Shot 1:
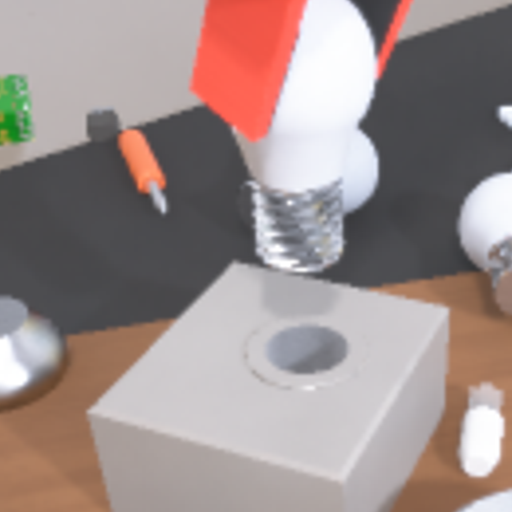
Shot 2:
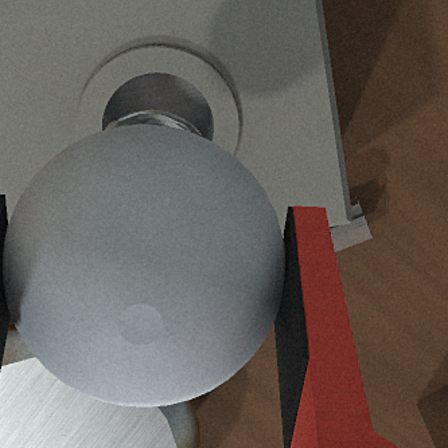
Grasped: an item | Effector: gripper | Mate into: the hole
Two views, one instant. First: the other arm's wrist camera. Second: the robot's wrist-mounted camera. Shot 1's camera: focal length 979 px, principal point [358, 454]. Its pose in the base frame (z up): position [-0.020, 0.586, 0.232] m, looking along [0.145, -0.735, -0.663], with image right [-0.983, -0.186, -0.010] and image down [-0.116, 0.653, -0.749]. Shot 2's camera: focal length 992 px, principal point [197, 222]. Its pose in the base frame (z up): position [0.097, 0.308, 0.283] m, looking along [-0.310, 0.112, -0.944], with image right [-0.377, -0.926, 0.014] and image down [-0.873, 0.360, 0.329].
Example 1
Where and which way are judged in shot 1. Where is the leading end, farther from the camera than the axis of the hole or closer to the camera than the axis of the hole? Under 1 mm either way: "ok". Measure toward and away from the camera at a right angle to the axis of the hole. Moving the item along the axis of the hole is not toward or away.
ok
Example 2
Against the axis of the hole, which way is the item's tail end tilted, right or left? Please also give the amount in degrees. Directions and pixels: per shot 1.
right, 0.5°
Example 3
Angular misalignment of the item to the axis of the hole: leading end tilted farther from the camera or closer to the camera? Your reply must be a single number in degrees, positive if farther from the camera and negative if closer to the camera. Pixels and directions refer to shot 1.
-0.2
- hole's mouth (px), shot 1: [306, 348]
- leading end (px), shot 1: [300, 251]
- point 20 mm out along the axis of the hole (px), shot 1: [304, 295]
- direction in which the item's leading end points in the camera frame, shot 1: [0.00, 0.75, 0.66]
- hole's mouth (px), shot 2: [158, 128]
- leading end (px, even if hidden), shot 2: [152, 167]
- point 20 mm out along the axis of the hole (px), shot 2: [155, 149]
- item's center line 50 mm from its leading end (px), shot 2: [145, 255]
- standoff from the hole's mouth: 35.2 mm
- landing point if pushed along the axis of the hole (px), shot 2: [156, 127]
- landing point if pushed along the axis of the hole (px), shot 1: [305, 349]
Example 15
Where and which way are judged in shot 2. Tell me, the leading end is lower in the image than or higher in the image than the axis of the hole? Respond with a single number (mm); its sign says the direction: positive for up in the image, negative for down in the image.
0.2
